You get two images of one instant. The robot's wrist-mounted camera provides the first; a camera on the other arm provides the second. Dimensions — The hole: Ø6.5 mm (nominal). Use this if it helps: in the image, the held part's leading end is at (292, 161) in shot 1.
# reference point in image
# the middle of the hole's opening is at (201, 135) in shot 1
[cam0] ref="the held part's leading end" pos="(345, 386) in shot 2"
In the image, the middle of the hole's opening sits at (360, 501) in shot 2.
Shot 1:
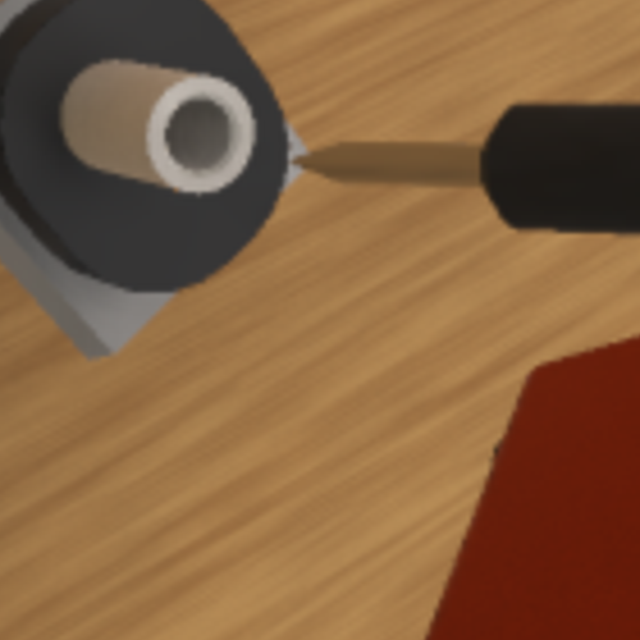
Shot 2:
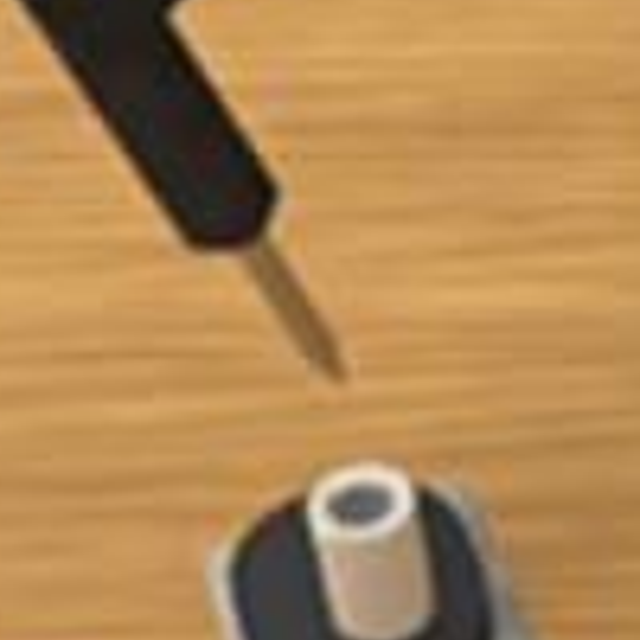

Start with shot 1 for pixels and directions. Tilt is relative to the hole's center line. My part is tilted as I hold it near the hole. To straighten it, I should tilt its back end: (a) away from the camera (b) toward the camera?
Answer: b

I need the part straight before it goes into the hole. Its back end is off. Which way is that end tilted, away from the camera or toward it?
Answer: Away from the camera.

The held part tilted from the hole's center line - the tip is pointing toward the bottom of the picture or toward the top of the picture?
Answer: down
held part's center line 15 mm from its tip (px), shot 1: (446, 164)
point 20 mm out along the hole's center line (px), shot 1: (335, 164)
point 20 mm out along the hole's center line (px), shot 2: (327, 349)
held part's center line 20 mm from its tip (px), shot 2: (242, 230)
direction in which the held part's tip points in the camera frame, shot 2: [0.42, 0.66, 0.62]
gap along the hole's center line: 15 mm
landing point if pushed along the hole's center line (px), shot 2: (370, 501)
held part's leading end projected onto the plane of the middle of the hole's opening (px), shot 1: (192, 139)

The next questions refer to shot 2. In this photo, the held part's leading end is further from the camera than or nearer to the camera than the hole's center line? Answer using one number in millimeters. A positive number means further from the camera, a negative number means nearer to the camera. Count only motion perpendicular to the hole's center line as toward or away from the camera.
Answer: 0

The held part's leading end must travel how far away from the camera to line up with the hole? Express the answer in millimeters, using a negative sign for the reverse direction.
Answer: 0
